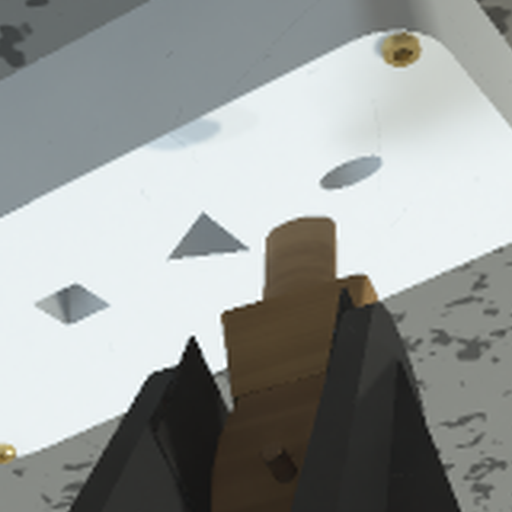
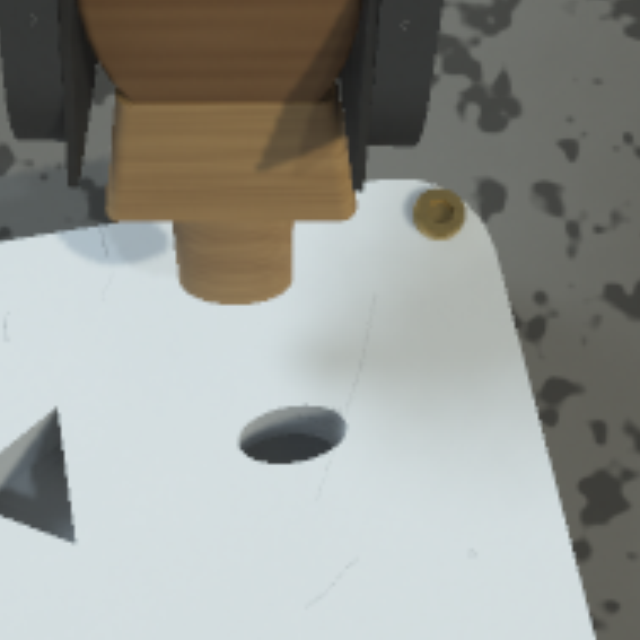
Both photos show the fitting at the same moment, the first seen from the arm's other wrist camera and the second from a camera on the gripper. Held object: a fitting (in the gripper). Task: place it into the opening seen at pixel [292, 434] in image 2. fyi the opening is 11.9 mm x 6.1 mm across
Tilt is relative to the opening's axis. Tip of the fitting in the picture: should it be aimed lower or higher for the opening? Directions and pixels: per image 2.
higher
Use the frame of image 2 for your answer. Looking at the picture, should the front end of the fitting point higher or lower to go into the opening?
higher
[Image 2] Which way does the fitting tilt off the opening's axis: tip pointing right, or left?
Right
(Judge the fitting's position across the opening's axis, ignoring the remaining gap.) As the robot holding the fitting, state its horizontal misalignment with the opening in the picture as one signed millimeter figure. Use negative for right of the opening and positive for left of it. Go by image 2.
+6.4 mm
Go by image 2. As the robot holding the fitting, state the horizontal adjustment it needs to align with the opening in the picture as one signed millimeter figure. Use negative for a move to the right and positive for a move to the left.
-6.4 mm
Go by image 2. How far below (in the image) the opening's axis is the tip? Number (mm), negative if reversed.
-12.0
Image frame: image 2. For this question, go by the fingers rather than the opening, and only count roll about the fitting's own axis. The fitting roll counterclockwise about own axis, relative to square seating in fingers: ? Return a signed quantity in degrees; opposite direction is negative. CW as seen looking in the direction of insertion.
0
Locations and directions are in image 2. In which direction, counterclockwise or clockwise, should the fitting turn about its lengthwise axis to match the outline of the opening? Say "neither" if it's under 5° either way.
Counterclockwise
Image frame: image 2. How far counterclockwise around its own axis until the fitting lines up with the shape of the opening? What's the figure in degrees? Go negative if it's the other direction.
+11
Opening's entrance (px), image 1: (350, 173)
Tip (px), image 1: (300, 230)
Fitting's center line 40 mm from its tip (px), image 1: (297, 438)
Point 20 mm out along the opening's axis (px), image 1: (368, 272)
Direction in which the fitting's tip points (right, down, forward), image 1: [-0.07, -0.65, 0.76]
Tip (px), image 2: (235, 282)
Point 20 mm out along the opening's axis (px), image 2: (304, 394)
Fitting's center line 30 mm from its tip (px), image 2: (226, 97)
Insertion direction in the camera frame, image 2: [-0.01, 0.36, 0.93]
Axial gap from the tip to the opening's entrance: 17.0 mm
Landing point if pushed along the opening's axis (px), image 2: (233, 326)
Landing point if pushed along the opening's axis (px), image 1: (288, 144)
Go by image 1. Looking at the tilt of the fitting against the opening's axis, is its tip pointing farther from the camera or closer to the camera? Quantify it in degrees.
Farther, 13°
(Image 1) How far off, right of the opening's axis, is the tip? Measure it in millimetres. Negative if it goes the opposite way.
-9.3
